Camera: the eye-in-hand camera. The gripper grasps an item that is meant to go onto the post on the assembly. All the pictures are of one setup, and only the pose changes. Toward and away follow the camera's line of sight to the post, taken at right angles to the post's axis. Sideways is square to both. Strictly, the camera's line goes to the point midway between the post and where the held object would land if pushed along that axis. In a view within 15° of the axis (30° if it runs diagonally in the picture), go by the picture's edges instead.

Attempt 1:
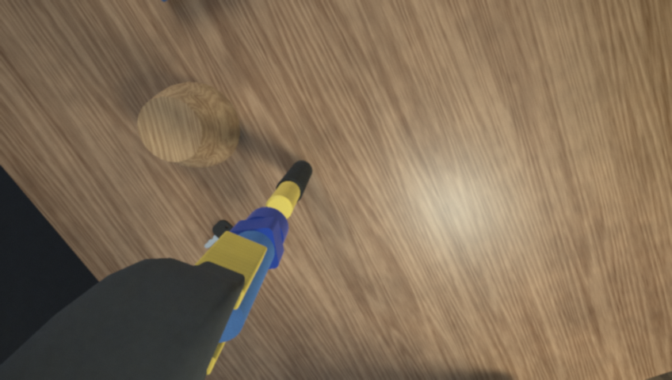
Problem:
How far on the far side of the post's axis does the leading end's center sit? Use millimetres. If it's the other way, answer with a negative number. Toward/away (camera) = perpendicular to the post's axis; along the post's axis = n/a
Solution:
0

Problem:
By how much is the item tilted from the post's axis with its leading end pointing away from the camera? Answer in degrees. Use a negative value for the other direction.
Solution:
0

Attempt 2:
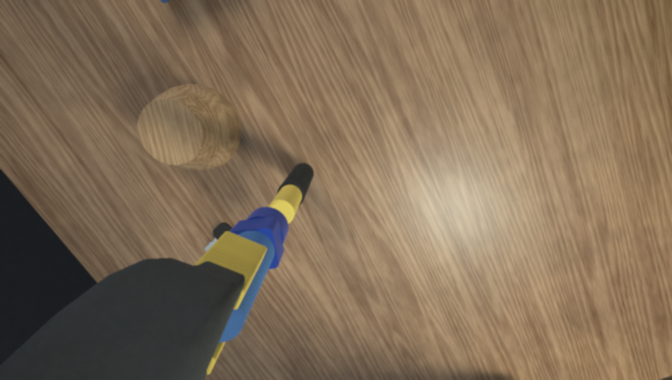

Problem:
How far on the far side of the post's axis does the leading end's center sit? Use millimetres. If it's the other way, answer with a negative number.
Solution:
-1

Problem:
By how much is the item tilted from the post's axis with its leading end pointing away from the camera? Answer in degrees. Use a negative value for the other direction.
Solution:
0

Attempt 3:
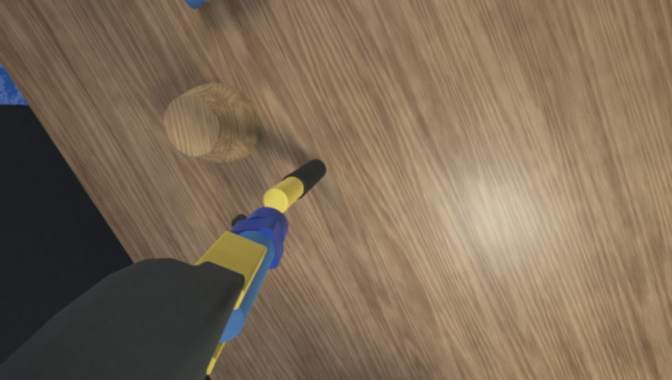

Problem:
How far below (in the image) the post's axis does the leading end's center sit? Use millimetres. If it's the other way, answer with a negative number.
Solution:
+4

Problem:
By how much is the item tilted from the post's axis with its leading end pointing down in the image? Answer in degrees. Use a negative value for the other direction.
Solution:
-1

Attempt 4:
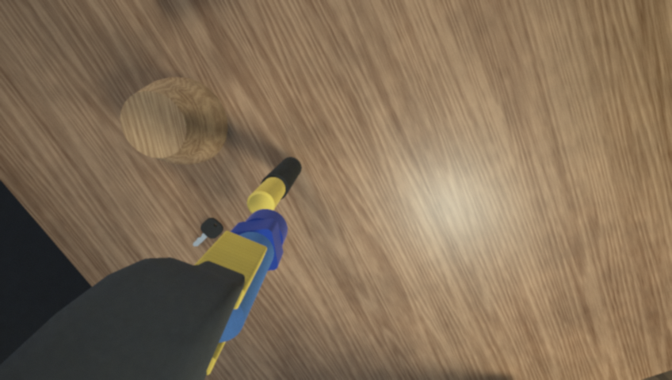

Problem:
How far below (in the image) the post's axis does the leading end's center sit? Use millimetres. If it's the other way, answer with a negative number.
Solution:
+6

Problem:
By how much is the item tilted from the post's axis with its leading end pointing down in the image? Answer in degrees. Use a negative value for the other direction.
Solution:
+1

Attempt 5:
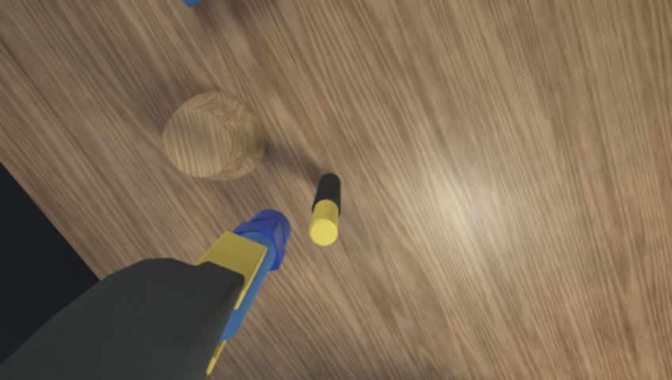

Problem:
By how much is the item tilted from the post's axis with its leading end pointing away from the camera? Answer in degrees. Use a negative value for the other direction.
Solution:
+1
